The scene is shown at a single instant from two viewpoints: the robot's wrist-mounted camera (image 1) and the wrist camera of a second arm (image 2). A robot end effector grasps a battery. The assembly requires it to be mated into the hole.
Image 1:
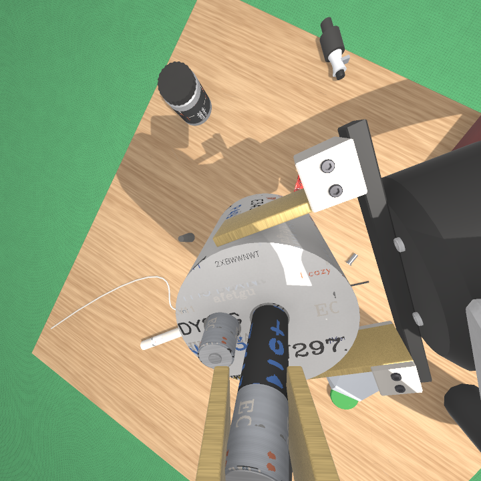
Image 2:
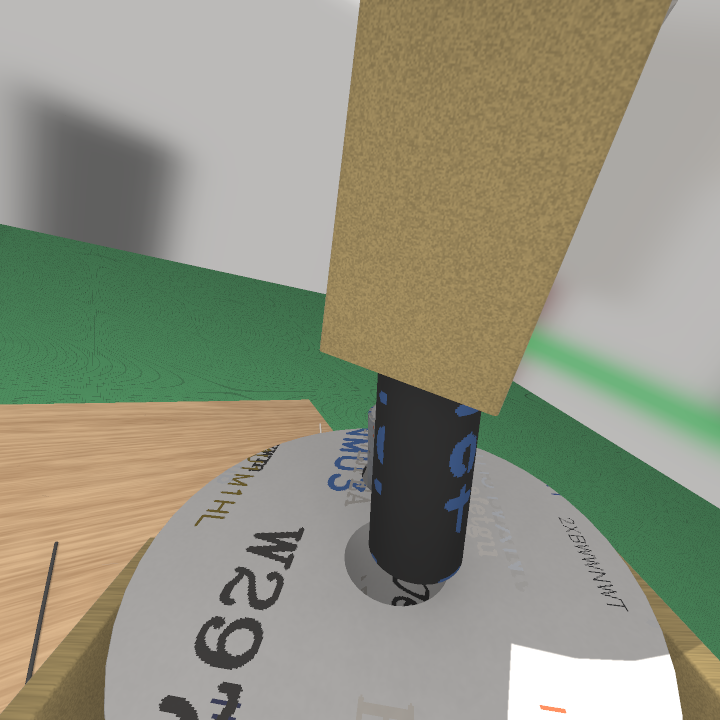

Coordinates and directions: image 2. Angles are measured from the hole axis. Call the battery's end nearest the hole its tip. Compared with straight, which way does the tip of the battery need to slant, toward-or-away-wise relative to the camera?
Away from the camera

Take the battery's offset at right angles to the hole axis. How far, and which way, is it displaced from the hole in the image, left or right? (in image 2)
2.8 mm right

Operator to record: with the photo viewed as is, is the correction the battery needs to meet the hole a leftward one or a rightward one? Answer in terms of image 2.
Leftward

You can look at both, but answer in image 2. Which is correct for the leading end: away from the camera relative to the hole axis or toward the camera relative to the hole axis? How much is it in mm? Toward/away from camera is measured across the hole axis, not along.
1.0 mm toward

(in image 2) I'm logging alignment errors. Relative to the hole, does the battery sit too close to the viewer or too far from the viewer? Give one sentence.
It sits too close to the viewer.

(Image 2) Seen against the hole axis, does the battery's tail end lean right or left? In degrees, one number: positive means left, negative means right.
-1.5

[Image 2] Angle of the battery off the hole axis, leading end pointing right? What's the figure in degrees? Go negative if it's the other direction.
-1.5
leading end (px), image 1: (270, 318)
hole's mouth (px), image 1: (269, 318)
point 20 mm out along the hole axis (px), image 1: (270, 360)
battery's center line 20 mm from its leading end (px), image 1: (265, 362)
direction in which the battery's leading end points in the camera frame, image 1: [0.18, -0.40, 0.90]
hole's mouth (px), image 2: (396, 555)
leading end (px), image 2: (414, 547)
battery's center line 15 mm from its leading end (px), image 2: (422, 459)
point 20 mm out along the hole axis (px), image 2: (400, 446)
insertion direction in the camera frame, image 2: [0.00, 0.95, 0.30]
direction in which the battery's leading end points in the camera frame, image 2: [-0.04, 0.97, 0.22]
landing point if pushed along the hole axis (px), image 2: (413, 563)
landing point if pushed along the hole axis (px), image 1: (270, 313)

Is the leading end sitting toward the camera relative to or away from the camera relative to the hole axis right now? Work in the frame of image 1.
toward

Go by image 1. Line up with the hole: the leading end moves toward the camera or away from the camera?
away
